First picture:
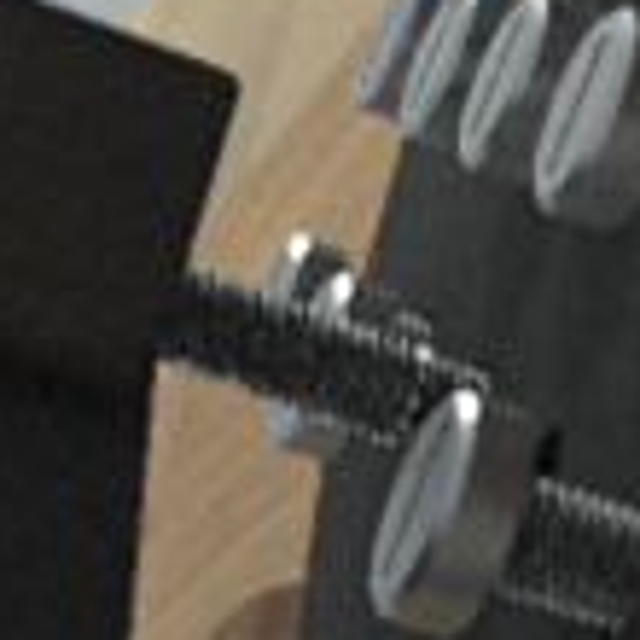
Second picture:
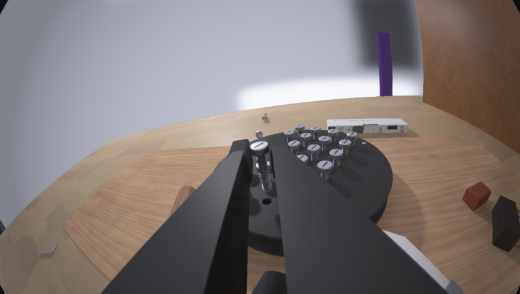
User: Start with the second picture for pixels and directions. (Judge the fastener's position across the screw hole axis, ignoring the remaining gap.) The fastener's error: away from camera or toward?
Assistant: Away from the camera.

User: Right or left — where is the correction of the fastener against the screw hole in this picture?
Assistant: Left
